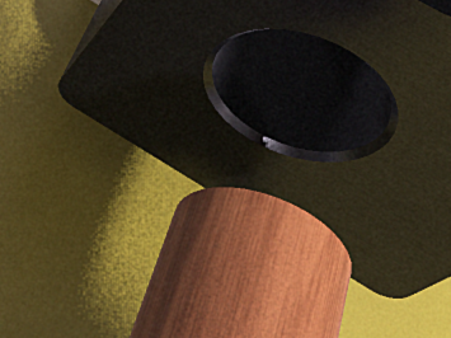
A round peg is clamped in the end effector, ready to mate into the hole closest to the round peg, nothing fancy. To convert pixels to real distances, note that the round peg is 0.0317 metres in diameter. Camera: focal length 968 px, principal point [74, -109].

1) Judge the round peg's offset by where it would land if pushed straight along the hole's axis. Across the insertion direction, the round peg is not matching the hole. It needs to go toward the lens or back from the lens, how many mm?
Back from the lens, 1.1 mm.

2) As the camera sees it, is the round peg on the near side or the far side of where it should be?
the near side

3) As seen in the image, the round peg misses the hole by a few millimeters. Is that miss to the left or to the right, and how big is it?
To the right, 0.7 mm

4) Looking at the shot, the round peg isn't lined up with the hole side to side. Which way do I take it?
Left

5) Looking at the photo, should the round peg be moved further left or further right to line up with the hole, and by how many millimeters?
Further left, 0.7 mm
